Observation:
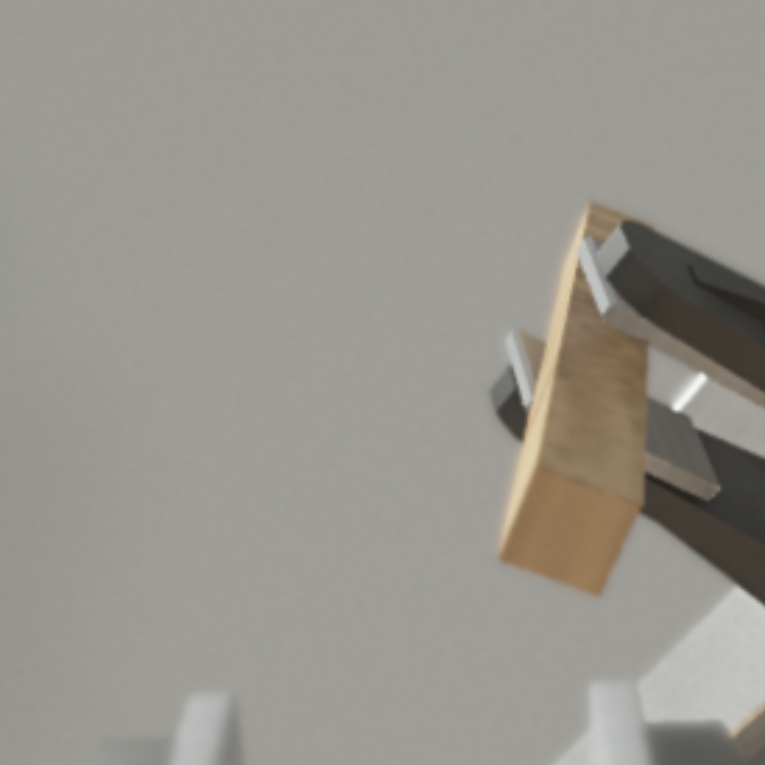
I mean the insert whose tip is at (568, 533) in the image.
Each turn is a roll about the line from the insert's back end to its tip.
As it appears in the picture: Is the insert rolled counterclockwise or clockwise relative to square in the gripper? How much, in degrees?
17° counterclockwise

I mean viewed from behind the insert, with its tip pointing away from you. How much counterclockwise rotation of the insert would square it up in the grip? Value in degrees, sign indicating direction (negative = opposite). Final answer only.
17

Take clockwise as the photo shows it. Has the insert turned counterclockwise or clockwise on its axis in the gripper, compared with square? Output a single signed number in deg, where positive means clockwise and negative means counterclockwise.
-17
